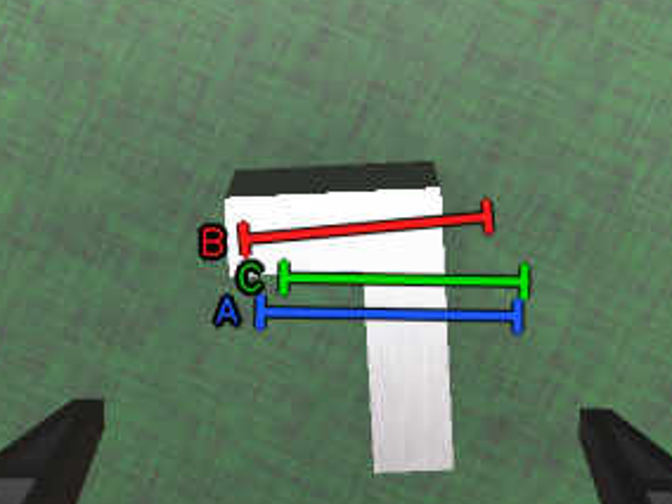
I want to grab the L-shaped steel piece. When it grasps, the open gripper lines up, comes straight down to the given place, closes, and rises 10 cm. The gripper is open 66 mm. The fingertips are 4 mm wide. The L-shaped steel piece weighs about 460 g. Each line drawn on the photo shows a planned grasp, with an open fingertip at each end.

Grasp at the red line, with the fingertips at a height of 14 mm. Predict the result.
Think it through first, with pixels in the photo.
Open fingertips: (244, 239) and (487, 216)
Way in: a finger hits the L-shaped steel piece at (229, 262).
Answer: A finger hits the L-shaped steel piece on the way in.
